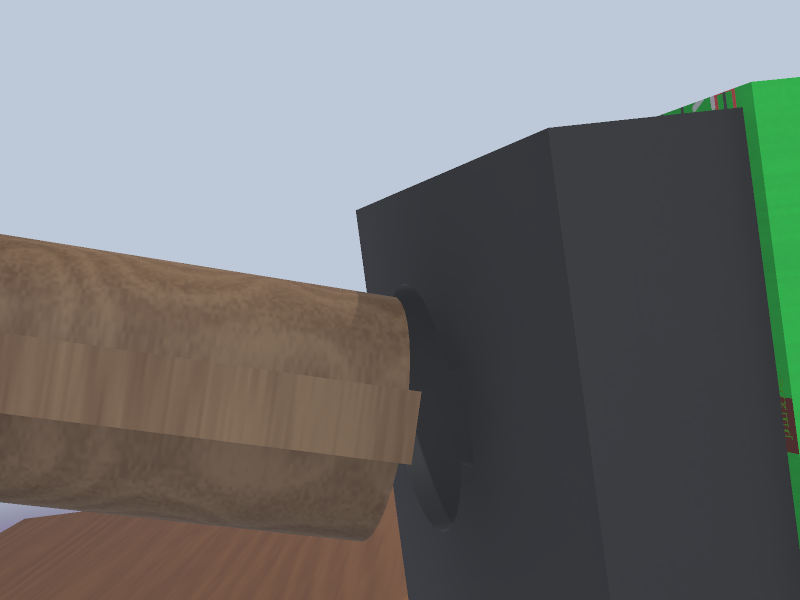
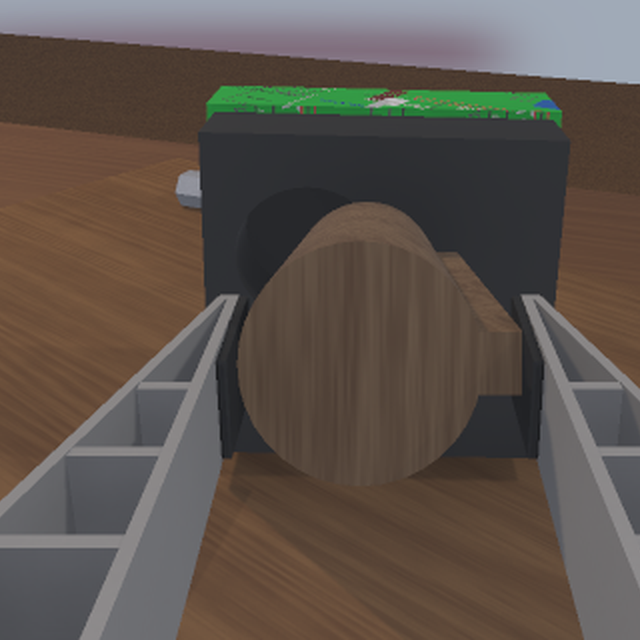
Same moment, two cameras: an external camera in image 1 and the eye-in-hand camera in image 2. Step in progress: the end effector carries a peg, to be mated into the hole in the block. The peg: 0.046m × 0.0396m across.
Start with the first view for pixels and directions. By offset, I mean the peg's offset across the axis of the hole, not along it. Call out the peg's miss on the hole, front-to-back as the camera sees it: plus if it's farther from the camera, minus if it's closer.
-17.9 mm

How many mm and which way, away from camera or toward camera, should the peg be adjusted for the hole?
17.9 mm away from the camera.

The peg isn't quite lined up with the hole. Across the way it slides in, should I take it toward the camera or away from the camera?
away

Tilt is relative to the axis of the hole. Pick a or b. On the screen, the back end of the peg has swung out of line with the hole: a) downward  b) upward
b

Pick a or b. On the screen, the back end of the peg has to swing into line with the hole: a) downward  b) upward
a

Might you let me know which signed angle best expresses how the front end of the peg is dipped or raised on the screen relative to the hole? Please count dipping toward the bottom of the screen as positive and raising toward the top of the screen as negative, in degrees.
+16°
